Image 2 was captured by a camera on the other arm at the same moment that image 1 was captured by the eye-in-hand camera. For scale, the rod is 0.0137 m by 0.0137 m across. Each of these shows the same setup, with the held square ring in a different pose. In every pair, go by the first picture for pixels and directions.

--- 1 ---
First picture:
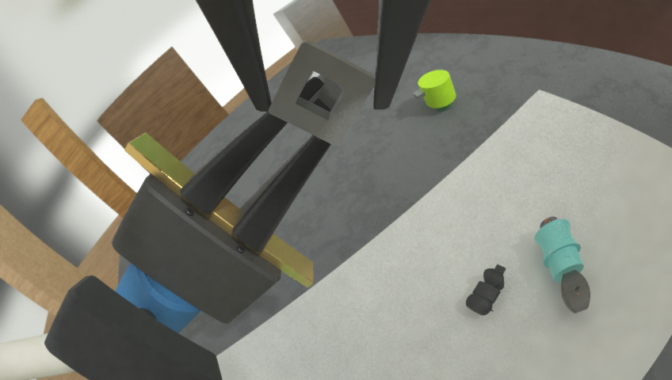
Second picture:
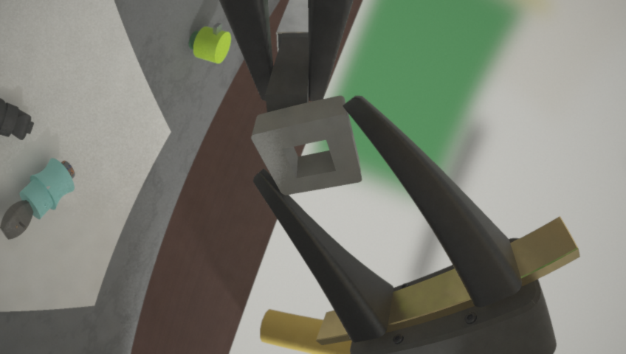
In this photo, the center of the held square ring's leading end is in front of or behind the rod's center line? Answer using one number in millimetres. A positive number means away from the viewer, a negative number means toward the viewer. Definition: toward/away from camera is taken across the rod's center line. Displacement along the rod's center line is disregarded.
-13.6

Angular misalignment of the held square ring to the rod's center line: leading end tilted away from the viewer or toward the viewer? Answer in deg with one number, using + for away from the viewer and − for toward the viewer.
0

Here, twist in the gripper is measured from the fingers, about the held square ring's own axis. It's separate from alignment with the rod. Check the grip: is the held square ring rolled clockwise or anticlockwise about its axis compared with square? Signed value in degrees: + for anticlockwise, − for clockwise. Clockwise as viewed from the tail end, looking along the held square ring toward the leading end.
-30

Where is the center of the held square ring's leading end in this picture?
(322, 89)

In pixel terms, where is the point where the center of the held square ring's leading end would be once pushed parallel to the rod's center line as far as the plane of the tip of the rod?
(323, 88)

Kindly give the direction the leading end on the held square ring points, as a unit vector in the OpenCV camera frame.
[0.03, -0.52, 0.85]

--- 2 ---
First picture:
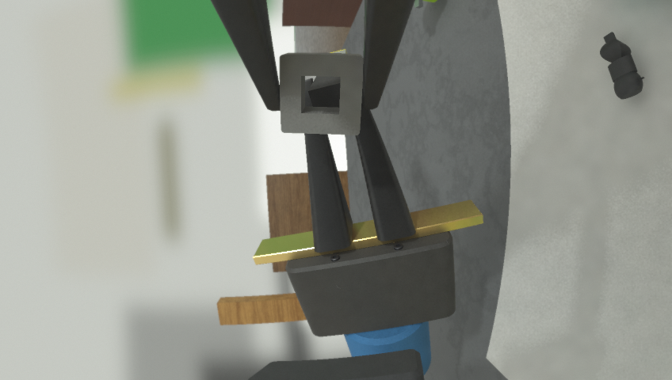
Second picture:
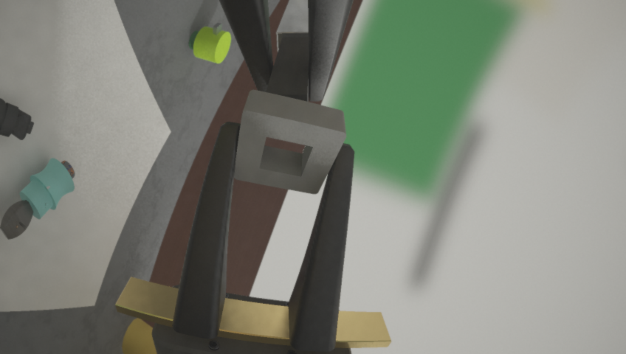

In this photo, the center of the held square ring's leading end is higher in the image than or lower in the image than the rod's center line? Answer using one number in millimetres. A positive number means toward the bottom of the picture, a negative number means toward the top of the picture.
-6.3

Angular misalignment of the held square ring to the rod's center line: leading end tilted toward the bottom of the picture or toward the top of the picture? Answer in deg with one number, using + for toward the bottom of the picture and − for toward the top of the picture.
2

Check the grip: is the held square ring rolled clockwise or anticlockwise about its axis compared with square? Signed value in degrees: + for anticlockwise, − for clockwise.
-3

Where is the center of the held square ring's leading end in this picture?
(322, 89)

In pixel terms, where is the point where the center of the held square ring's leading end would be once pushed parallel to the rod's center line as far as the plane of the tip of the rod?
(323, 87)

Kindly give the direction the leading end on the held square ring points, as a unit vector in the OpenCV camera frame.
[0.04, -0.48, 0.88]
